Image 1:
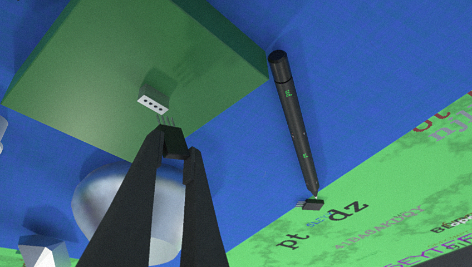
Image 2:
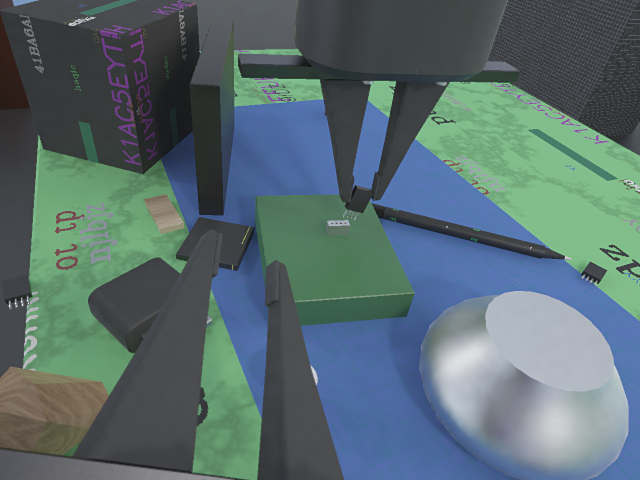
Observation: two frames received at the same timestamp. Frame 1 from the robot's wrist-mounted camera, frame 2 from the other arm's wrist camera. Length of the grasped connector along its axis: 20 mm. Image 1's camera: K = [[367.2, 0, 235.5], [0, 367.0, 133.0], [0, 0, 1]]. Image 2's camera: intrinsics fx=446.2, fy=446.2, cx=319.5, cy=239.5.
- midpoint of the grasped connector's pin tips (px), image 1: (164, 116)
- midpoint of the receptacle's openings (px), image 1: (153, 105)
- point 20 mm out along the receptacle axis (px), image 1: (147, 143)
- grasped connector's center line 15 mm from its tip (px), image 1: (173, 146)
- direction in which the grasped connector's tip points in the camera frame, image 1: [-0.34, -0.82, 0.46]
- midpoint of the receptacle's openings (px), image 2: (338, 223)
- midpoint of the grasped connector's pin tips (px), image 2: (349, 218)
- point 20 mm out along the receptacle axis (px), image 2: (343, 194)
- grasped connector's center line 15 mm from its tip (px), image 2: (360, 196)
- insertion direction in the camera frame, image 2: [-0.11, 0.77, 0.63]
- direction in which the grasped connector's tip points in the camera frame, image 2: [-0.40, 0.80, 0.45]
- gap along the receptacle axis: 2.9 mm
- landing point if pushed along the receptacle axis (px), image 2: (348, 222)
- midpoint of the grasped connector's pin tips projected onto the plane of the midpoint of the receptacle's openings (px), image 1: (165, 111)
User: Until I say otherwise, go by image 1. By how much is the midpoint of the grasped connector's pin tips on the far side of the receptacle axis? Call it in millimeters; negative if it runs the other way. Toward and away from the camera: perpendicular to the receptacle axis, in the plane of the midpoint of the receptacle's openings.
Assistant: 2.9
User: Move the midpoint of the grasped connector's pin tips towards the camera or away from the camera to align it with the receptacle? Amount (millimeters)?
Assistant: 2.9 mm towards
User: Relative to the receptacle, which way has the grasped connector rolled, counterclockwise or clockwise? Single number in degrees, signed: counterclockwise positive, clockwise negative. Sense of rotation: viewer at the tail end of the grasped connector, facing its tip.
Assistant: 3.2
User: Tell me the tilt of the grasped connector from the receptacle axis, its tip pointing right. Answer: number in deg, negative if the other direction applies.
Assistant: -19.3
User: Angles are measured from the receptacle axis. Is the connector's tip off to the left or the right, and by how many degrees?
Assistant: The left, 19.3°
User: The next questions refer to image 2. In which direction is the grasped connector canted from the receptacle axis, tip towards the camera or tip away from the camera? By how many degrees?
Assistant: 12.6° towards
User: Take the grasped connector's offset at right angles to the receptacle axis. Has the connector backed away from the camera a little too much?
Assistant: Yes
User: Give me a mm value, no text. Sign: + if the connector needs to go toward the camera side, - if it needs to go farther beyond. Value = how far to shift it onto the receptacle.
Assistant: 2.3
